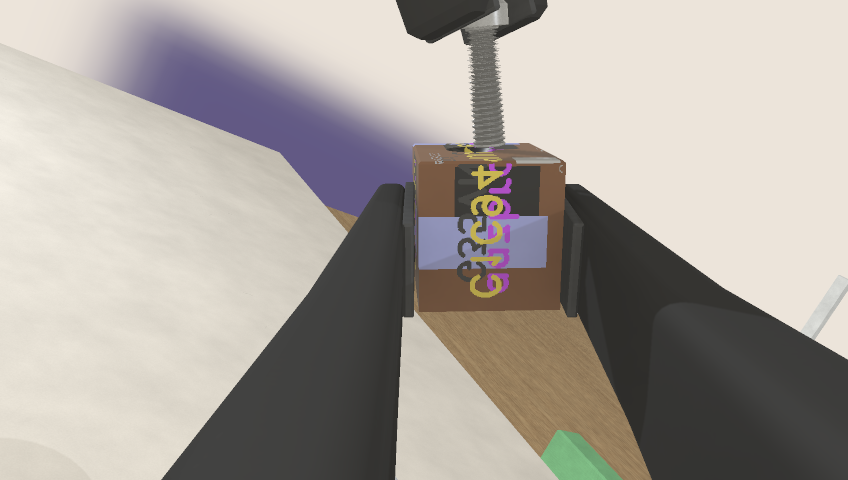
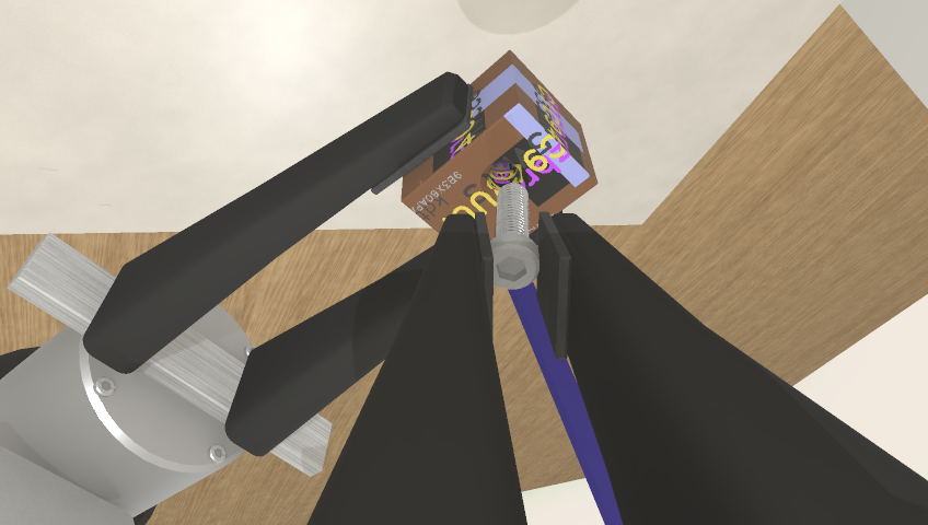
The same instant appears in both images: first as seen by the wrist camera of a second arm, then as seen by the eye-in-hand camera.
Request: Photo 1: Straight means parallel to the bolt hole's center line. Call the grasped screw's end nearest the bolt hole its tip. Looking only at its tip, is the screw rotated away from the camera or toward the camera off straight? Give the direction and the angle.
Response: Away from the camera, 2°

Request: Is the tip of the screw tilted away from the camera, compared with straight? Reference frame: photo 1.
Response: Yes

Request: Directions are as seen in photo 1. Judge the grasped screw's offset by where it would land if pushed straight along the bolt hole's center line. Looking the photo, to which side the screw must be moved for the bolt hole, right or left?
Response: Left

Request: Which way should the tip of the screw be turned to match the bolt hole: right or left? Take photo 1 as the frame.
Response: Left
